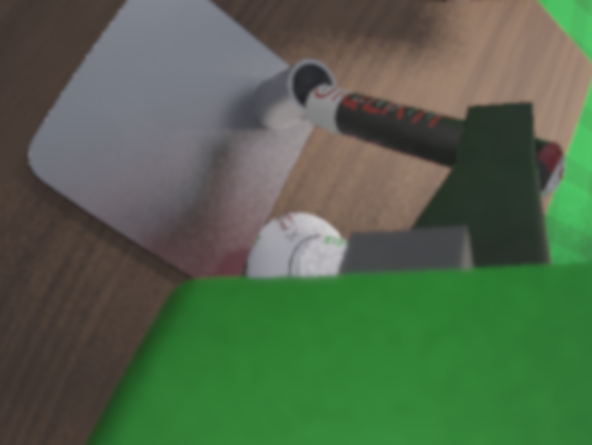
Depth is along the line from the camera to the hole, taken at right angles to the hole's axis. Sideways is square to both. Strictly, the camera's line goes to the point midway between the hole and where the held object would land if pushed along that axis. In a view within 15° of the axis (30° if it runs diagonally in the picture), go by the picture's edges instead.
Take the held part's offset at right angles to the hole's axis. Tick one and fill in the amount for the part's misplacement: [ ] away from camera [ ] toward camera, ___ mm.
Toward camera, 7.8 mm

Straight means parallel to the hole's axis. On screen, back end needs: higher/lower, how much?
Higher, 22.8°

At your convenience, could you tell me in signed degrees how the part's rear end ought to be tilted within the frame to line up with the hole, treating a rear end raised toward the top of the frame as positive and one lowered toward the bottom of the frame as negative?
+22.8°

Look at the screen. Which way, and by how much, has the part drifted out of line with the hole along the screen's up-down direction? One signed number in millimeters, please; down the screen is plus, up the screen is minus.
+6.3 mm
